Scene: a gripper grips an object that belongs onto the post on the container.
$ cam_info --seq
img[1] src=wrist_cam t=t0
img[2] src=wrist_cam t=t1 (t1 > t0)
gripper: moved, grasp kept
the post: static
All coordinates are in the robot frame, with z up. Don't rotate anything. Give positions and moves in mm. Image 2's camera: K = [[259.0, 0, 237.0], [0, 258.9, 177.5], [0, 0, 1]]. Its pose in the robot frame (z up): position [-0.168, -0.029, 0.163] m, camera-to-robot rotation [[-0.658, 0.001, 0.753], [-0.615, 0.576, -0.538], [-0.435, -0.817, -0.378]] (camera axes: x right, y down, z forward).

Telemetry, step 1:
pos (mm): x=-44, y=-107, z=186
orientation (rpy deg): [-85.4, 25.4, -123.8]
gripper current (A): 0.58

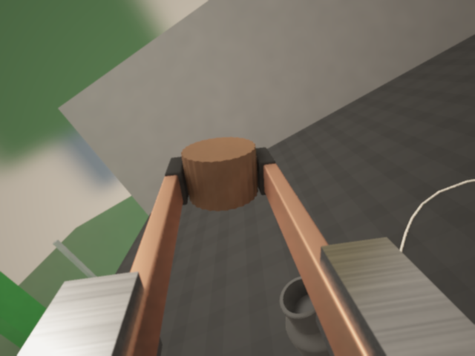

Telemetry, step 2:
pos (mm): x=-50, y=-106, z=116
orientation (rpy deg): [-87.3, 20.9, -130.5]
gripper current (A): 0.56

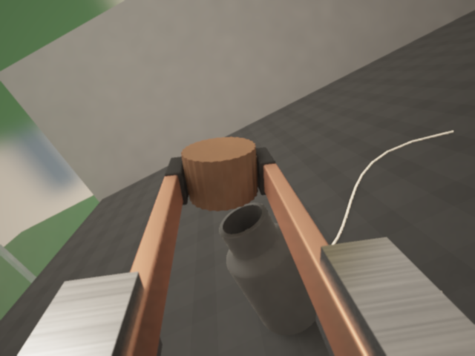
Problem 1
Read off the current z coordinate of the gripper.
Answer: 116
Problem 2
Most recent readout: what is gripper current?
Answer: 0.56 A
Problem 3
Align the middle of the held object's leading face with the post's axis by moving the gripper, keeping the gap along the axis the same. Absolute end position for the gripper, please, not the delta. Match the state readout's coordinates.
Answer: x=-46, y=-111, z=116
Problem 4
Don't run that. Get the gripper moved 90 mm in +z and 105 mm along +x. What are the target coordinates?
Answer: x=55, y=-106, z=206
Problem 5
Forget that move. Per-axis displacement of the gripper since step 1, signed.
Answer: x=-6, y=1, z=-70
